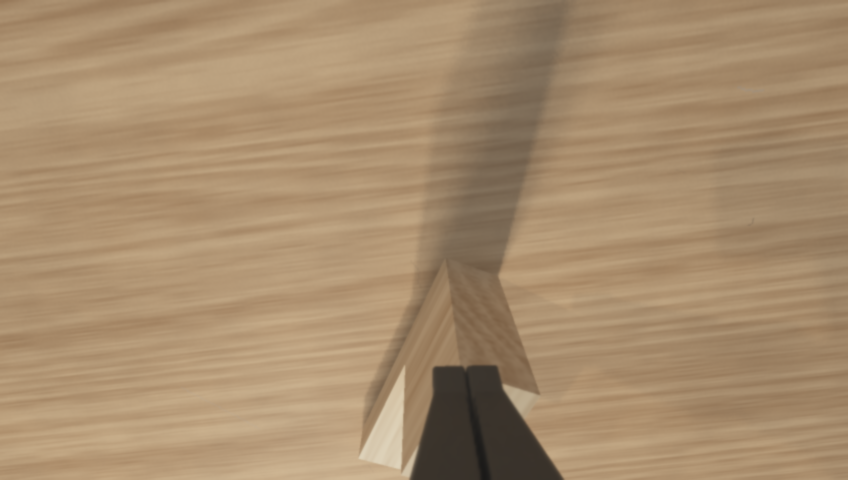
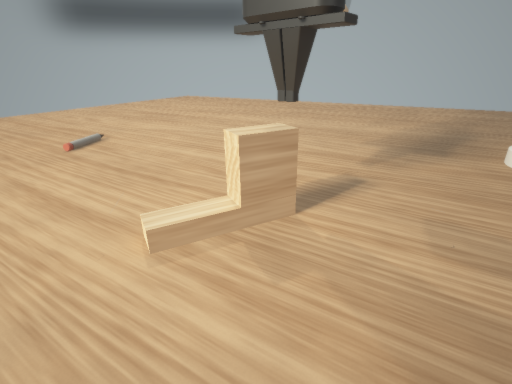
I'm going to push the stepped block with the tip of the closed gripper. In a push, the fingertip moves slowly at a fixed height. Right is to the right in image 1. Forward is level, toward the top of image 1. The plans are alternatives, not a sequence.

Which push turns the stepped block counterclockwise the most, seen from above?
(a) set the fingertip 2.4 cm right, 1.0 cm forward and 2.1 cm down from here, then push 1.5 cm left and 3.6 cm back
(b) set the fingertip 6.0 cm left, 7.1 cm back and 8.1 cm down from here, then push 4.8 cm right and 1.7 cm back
(b)
